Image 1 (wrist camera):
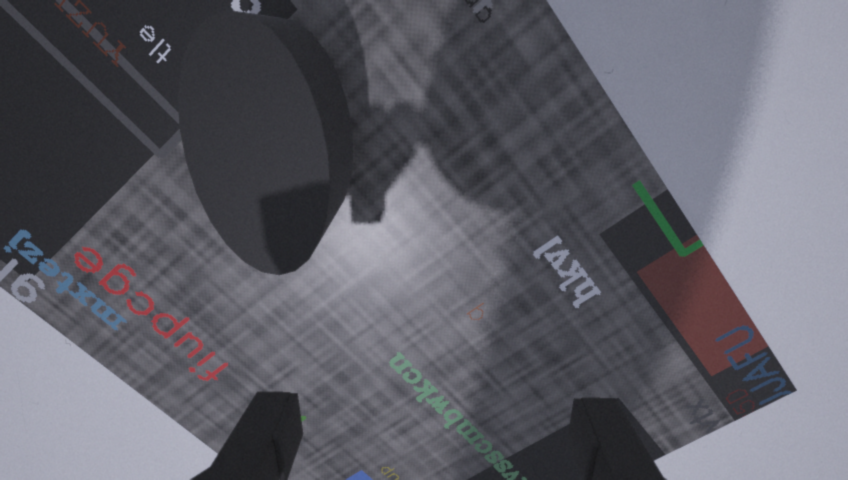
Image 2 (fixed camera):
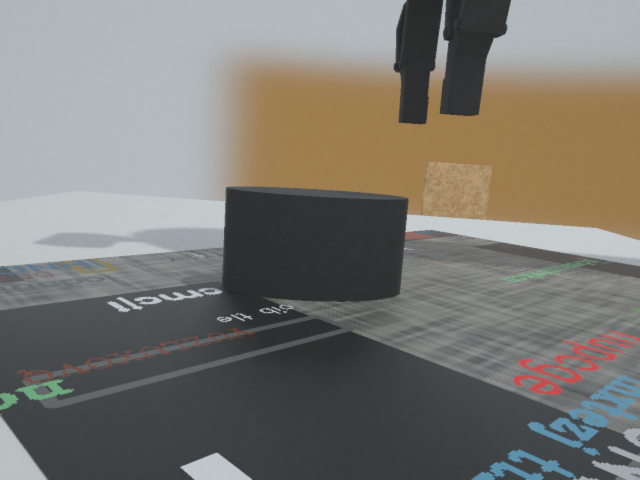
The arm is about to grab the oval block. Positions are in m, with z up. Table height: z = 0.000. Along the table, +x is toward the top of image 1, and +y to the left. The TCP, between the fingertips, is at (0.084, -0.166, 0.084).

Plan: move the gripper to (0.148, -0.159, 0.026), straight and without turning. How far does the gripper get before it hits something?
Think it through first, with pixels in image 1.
Path of the gripper's tip: (434, 415) to (415, 147)
Height above the table: 0.084 m to 0.026 m
After 0.060 m, a finger hits the oval block at (297, 198).
Answer: About 0.060 m

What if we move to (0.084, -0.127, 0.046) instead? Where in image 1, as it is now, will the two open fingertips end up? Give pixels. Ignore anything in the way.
(223, 333) and (433, 336)

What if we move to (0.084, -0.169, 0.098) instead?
(300, 452) and (597, 459)

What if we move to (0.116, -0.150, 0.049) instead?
(270, 256) and (503, 259)

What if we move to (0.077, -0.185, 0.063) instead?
(378, 382) and (610, 386)
